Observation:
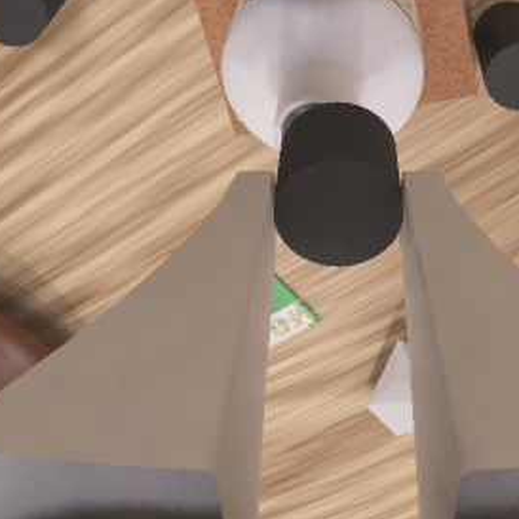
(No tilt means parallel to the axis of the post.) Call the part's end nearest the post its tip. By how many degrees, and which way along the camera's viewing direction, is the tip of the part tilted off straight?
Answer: 2° away from the camera

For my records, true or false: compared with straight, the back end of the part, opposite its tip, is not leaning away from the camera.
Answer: True

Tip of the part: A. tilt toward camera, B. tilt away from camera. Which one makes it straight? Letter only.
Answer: A

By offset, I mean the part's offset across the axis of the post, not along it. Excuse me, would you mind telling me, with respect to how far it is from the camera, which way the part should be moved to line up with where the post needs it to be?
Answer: Farther from the camera

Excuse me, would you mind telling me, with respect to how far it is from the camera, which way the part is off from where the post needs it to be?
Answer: Too near the camera

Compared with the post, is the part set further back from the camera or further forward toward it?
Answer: Further forward

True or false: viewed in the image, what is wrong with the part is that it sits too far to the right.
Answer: True

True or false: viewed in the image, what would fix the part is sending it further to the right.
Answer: False
